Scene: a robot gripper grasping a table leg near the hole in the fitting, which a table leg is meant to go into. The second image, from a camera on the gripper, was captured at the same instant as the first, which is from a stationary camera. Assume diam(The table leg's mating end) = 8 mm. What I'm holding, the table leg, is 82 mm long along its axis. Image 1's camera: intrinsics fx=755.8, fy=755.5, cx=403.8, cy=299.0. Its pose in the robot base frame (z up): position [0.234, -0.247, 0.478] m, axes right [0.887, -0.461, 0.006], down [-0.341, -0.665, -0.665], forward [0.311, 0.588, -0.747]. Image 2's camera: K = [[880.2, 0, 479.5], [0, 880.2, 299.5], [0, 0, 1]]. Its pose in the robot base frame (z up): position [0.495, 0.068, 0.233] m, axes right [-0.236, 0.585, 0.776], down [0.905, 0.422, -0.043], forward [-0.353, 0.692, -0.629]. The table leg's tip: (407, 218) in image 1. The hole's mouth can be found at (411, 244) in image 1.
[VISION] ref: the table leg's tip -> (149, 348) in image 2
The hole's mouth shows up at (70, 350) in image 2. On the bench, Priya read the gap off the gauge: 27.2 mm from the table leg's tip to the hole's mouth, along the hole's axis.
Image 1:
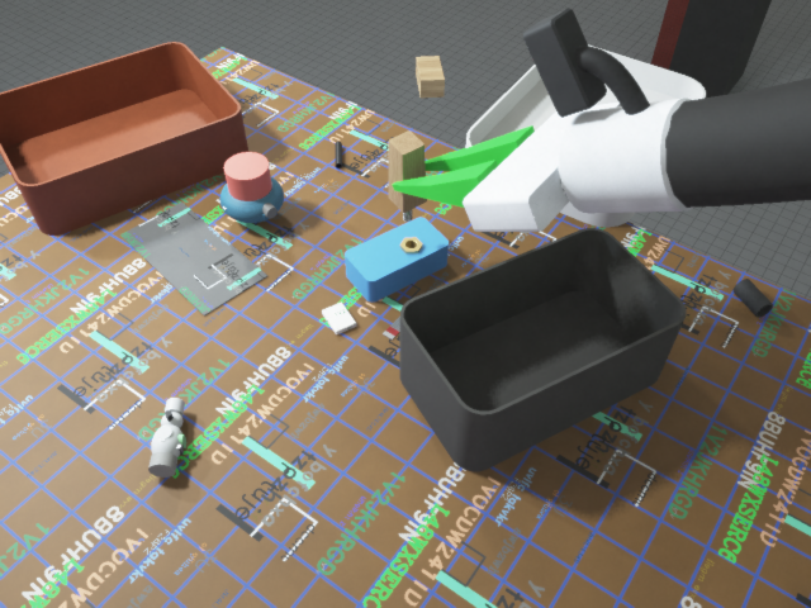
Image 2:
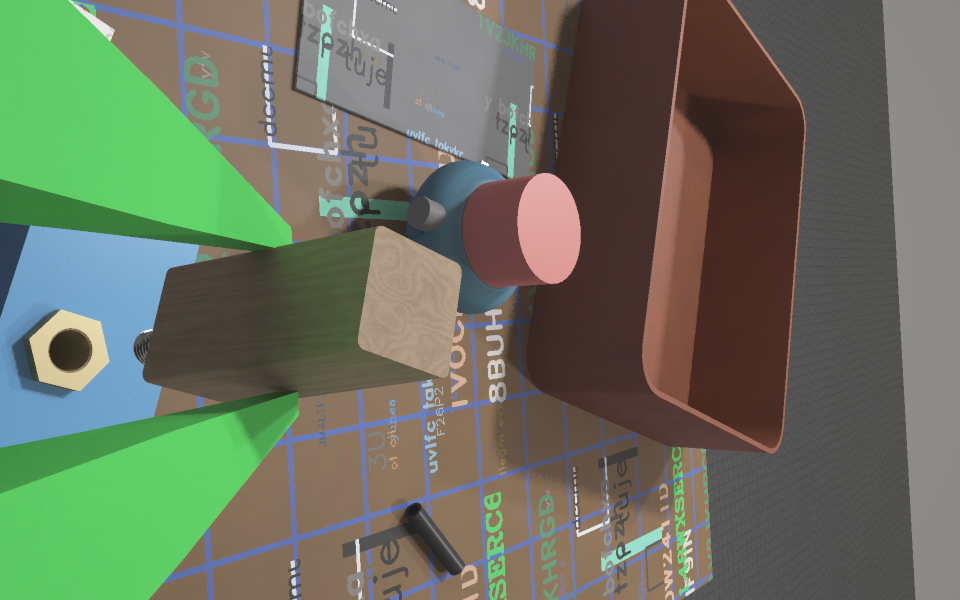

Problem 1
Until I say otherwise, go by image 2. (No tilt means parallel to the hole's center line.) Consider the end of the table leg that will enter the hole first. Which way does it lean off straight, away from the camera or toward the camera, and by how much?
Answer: Away from the camera, 2°
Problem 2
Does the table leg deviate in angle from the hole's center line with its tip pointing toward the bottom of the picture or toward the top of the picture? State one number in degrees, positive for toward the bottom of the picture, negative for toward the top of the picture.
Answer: 4
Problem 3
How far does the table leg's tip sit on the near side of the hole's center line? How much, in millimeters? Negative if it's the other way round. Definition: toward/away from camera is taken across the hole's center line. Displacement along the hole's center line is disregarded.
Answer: -4
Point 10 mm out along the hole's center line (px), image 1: (411, 235)
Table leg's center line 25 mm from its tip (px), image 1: (407, 197)
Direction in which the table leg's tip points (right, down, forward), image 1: [0.02, 0.60, 0.80]
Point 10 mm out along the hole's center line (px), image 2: (92, 350)
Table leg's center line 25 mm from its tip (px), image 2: (213, 337)
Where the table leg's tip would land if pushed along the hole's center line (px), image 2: (87, 349)
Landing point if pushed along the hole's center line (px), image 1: (407, 242)
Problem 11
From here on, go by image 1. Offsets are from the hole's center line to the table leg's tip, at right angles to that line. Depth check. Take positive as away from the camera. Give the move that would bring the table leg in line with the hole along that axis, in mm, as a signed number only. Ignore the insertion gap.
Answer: -2
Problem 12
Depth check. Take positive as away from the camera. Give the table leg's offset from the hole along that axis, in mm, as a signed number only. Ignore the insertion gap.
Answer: +2
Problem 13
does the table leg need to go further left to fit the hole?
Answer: no
